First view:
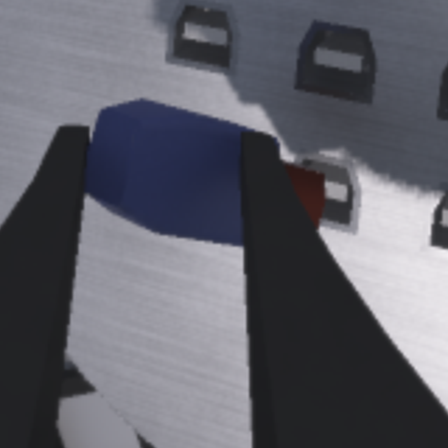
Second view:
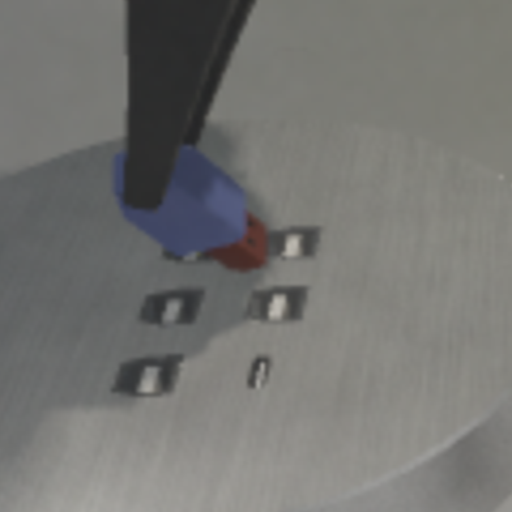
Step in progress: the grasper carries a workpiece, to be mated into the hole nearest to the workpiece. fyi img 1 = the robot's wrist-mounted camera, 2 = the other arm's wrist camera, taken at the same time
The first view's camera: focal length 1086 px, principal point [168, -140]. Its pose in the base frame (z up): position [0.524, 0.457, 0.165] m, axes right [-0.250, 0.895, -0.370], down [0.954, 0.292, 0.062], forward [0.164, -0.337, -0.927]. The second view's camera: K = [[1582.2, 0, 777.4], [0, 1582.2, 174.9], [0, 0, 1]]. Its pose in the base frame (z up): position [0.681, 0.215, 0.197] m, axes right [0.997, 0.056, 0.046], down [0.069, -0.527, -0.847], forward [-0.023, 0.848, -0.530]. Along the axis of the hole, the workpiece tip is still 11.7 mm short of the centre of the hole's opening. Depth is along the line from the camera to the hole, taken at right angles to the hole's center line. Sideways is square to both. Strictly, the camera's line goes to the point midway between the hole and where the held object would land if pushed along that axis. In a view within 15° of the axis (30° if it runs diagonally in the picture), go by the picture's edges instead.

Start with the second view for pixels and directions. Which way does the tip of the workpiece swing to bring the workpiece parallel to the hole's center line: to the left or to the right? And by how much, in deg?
left, 25°
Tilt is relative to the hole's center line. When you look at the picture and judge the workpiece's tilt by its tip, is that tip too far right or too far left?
The tip is too far right.
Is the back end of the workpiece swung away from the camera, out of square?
No
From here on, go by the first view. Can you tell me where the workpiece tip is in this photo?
[301, 196]
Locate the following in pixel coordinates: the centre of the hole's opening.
[322, 190]
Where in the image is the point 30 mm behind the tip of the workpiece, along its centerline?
[130, 159]
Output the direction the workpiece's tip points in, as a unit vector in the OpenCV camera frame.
[0.70, 0.33, 0.63]
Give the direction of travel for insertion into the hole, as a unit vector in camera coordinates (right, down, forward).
[0.37, -0.06, 0.93]
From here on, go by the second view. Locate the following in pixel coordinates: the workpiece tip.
[248, 251]
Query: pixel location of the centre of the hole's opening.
[276, 303]
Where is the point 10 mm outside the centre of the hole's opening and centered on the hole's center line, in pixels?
[269, 258]
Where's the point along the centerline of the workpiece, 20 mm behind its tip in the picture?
[185, 202]
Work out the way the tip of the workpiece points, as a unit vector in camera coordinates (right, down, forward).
[0.23, 0.45, 0.86]
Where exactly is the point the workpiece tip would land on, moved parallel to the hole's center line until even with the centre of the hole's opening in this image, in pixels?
[257, 305]
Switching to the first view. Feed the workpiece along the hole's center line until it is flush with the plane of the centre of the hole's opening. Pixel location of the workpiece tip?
[323, 166]
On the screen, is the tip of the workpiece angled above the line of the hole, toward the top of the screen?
No
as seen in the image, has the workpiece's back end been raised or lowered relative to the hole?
it's been raised.
